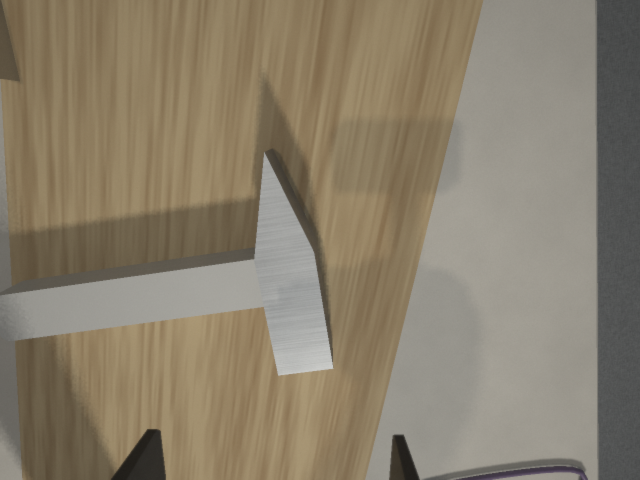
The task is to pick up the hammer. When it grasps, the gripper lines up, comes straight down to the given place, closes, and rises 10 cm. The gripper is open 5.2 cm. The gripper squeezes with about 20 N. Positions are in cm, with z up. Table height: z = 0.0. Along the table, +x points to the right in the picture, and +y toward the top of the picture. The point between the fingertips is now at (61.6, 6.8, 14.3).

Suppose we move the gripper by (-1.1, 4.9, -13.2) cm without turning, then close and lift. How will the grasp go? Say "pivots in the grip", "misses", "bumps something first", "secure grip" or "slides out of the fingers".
pivots in the grip
